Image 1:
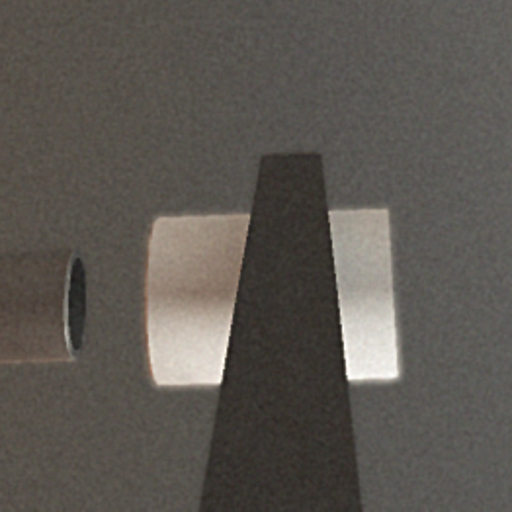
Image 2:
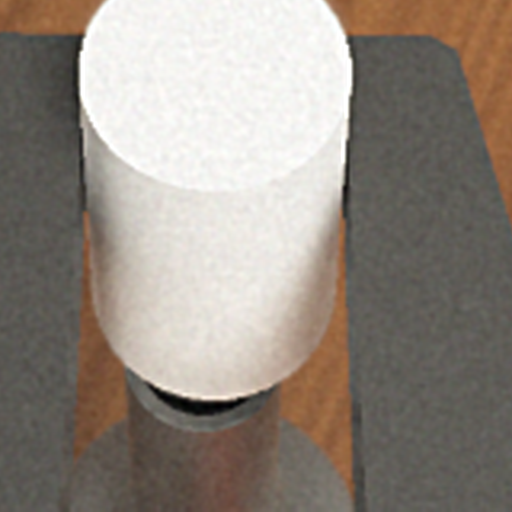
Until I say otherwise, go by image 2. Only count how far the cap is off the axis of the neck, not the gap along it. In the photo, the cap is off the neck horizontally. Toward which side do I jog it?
The left side

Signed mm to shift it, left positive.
1 mm

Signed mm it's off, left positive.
-1 mm
